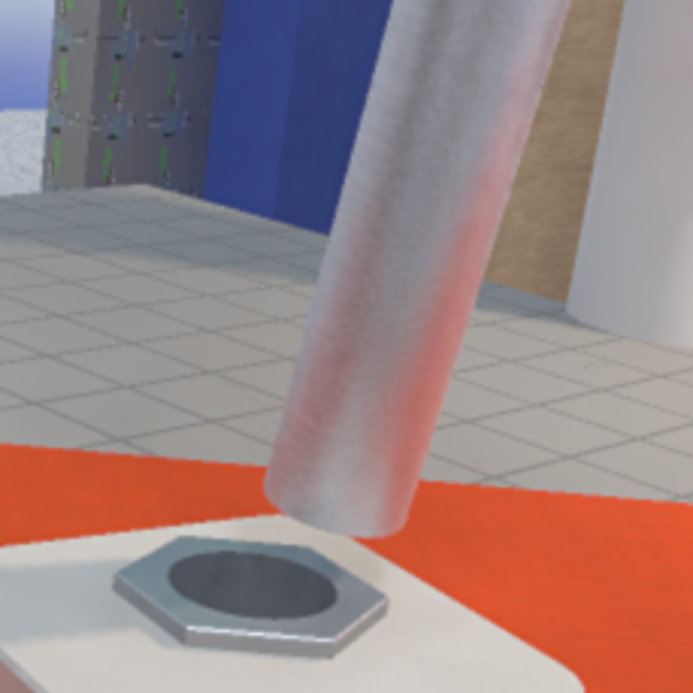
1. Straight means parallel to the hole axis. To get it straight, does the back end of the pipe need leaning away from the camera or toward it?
Away from the camera
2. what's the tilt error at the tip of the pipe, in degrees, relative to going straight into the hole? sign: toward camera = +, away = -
-5°
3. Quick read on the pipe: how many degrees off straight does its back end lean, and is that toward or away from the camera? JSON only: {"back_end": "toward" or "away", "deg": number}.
{"back_end": "toward", "deg": 5}
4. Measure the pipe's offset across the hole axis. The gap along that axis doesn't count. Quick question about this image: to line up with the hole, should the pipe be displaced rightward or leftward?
It should be displaced leftward.
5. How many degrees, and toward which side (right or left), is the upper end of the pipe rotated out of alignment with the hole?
7° to the right
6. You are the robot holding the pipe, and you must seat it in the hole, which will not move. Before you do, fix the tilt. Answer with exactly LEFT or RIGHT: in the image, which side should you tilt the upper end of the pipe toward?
LEFT
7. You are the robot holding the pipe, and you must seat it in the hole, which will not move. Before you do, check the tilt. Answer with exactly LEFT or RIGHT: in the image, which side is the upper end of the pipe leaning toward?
RIGHT
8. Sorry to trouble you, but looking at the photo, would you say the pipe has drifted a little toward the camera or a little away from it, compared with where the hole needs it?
away
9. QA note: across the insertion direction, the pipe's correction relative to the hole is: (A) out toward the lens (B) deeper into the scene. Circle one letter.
A
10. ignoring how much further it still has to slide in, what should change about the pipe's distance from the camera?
make it closer
